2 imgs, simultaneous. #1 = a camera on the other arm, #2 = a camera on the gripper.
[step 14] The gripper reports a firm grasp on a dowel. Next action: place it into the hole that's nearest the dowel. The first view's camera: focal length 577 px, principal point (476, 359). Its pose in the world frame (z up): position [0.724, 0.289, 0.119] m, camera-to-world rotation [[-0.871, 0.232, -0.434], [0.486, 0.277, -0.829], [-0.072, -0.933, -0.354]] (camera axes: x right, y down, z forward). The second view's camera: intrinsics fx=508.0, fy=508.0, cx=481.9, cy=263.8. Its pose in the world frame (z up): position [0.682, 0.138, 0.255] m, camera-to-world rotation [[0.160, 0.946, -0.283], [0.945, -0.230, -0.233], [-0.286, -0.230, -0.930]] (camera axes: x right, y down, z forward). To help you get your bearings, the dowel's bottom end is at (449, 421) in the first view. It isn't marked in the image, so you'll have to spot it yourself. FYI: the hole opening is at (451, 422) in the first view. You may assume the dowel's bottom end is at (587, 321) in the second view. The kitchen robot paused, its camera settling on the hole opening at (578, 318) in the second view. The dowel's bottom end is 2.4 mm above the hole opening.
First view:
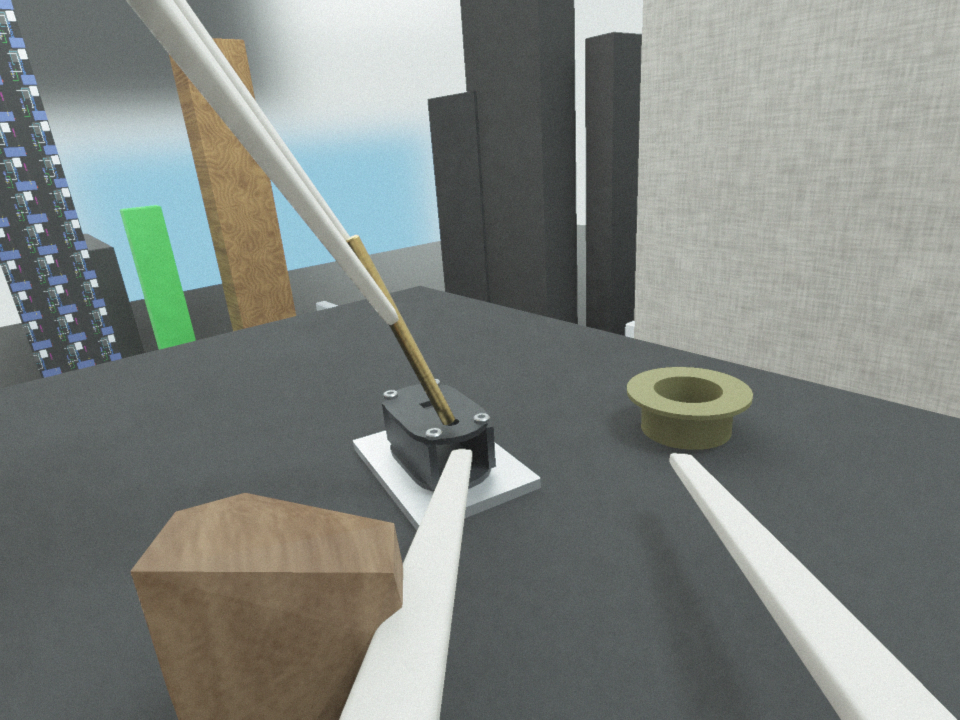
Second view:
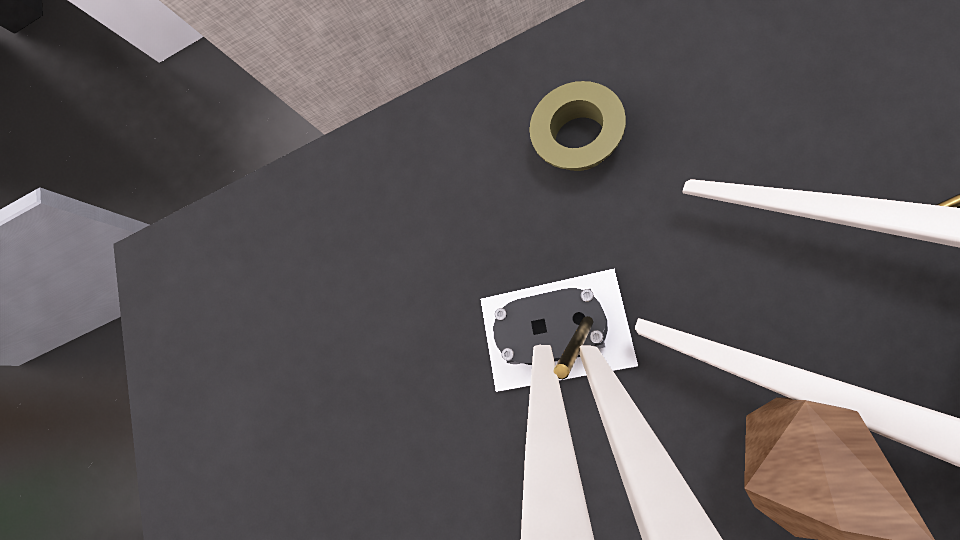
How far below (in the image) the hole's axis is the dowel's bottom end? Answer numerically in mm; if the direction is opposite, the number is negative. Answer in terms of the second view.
2

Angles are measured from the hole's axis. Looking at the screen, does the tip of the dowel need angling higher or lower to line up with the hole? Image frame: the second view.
Lower

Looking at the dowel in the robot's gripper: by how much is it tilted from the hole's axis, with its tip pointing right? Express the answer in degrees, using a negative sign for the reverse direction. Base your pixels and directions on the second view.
3

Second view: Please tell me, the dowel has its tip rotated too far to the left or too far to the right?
Too far to the right.
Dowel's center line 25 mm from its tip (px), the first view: (417, 362)
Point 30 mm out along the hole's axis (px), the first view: (443, 342)
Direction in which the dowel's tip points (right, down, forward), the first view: [0.40, 0.83, 0.39]
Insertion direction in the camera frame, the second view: [0.29, 0.23, 0.93]
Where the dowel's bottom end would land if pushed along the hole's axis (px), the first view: (449, 427)
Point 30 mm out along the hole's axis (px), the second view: (570, 308)
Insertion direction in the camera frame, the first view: [0.07, 0.93, 0.35]
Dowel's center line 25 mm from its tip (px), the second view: (580, 335)
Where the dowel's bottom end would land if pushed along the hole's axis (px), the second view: (588, 322)

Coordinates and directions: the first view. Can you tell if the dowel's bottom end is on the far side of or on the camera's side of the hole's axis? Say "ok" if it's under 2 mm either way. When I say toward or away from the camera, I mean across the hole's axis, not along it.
Camera's side
